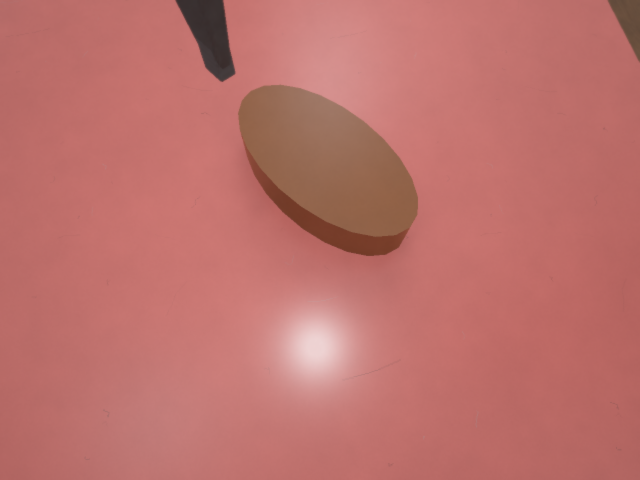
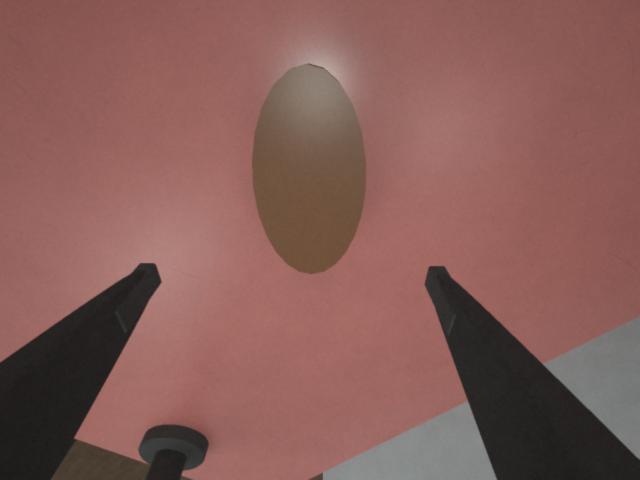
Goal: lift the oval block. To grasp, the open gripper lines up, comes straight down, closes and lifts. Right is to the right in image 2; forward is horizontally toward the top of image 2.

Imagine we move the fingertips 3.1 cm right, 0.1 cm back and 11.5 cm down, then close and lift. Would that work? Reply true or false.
false
